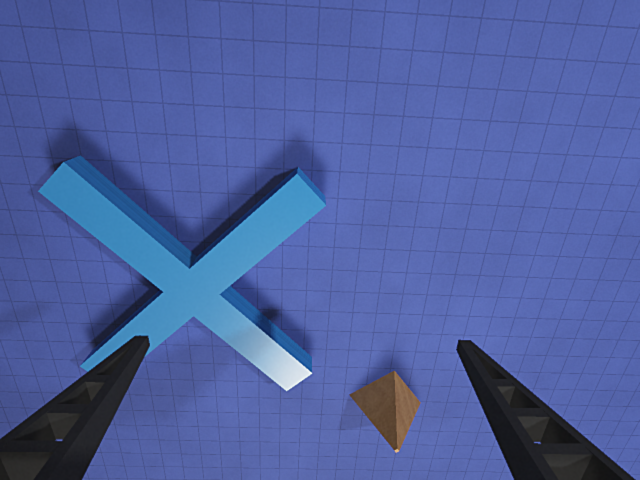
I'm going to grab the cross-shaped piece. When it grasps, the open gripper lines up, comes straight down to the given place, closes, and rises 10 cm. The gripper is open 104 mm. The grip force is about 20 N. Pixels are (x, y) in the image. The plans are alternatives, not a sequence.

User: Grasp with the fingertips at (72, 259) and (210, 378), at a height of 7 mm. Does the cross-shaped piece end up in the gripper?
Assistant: Yes

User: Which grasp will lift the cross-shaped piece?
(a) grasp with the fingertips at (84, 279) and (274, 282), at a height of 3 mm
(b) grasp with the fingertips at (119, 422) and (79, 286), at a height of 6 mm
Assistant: (a)

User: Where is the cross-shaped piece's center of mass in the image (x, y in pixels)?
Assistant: (195, 286)

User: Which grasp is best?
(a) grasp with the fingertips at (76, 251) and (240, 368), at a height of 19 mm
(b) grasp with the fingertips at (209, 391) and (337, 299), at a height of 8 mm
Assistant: (b)

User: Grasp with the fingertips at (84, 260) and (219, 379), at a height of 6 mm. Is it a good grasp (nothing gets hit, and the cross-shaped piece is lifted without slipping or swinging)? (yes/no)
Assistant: yes

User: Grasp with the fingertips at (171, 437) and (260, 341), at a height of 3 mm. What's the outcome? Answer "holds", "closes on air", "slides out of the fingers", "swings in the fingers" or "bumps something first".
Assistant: bumps something first

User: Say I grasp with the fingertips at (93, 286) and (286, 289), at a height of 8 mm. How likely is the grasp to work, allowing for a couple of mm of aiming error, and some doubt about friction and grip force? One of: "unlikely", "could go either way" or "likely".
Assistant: likely
